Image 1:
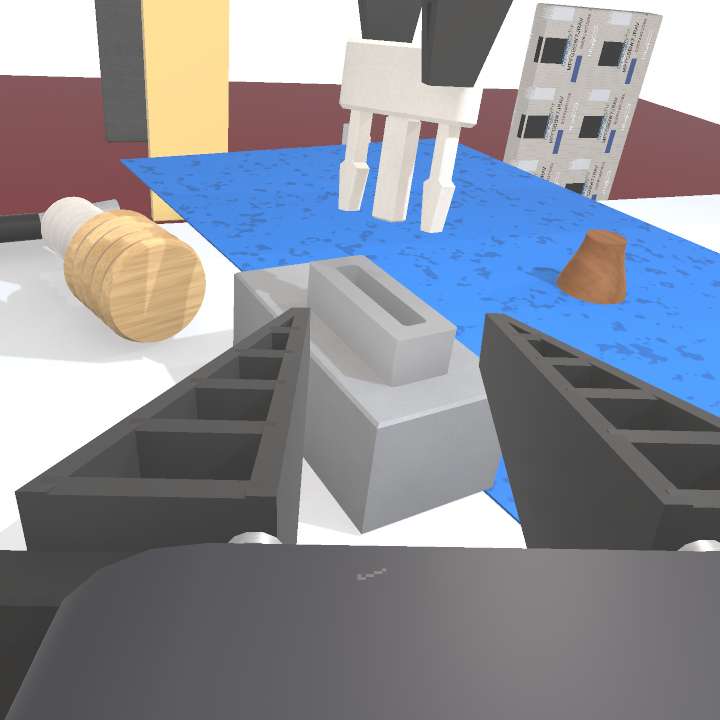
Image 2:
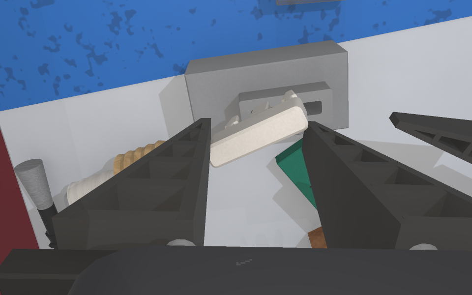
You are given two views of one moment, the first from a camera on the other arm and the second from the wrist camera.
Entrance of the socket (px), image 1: (378, 293)
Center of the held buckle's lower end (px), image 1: (388, 219)
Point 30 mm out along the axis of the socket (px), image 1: (395, 170)
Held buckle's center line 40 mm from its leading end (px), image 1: (415, 45)
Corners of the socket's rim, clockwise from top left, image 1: (334, 267), (356, 264), (428, 321), (404, 326)
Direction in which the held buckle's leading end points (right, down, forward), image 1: [-0.14, 0.93, 0.34]
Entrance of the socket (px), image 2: (286, 111)
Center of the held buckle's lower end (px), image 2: (263, 109)
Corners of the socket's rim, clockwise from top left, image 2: (250, 110), (321, 100), (322, 113), (252, 123)
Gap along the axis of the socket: 13.7 mm
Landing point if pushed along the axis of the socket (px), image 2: (261, 99)
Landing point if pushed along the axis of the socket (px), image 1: (381, 270)
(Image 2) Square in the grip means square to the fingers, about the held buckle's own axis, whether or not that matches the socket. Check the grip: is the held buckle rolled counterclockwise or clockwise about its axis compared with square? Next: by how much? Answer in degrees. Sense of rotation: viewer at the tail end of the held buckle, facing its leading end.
Counterclockwise, 30°
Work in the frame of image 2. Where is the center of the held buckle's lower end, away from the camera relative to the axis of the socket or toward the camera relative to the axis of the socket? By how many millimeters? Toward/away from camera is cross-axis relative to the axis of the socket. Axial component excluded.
Toward, 10.0 mm
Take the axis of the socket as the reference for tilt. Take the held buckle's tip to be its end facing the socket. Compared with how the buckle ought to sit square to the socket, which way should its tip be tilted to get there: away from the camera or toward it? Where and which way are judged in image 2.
Toward it
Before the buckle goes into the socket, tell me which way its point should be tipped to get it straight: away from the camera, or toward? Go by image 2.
Toward
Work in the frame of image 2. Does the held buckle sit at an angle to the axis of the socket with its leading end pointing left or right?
Right
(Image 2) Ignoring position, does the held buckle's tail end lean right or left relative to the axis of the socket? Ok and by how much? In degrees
Left, 7°
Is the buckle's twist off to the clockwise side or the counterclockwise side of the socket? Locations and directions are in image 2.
counterclockwise
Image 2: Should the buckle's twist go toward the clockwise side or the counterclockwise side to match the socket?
clockwise
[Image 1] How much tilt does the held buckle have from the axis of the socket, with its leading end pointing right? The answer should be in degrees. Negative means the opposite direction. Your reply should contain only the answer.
-1
